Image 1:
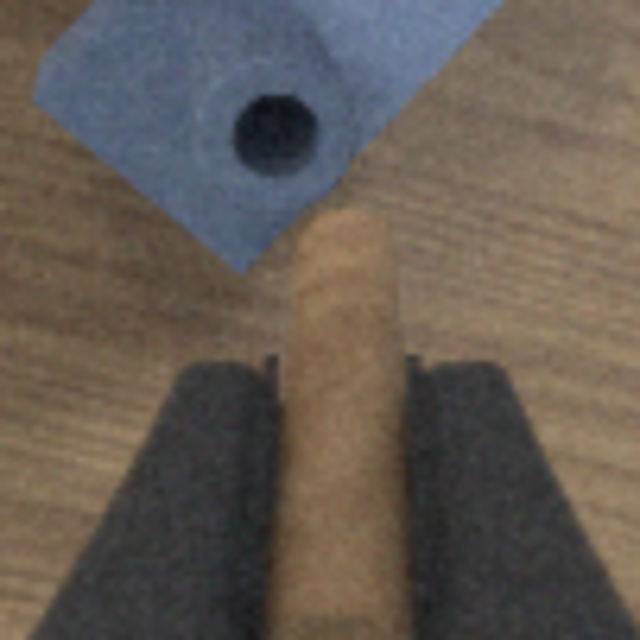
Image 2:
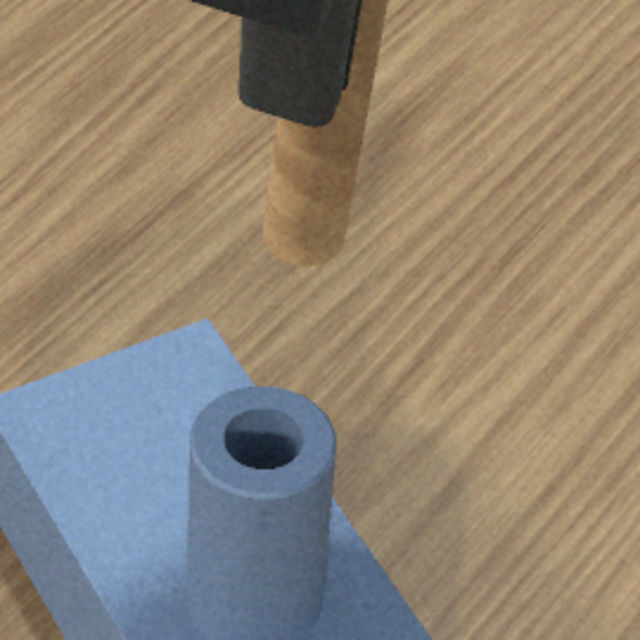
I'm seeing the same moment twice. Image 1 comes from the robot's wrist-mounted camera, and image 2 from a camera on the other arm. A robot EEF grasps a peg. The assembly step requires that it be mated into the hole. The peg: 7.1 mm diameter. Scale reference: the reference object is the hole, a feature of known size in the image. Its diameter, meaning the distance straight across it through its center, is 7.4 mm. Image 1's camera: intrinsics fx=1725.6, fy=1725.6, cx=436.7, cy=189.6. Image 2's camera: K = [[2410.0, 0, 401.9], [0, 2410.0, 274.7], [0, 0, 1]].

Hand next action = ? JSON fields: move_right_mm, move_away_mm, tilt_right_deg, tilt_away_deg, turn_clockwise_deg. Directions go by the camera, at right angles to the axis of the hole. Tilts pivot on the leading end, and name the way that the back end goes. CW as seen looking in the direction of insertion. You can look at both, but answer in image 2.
{"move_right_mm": -2.4, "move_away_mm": -2.5, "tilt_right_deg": -3, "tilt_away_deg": 8, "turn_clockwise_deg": 0}
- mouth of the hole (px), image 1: (276, 136)
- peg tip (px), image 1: (347, 253)
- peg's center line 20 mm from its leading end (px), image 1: (344, 394)
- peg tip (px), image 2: (304, 232)
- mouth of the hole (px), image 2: (263, 438)
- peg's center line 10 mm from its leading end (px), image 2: (315, 160)
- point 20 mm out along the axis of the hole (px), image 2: (271, 289)
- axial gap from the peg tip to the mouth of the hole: 25 mm
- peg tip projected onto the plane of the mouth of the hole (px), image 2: (291, 419)
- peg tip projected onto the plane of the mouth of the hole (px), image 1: (313, 155)
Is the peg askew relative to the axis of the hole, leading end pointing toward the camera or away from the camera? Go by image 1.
toward
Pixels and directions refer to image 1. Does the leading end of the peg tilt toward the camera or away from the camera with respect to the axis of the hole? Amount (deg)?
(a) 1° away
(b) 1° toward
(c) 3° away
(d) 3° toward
d
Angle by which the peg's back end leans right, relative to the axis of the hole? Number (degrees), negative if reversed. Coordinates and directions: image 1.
-8
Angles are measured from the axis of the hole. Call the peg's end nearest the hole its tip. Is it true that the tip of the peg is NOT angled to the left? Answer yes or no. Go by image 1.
yes
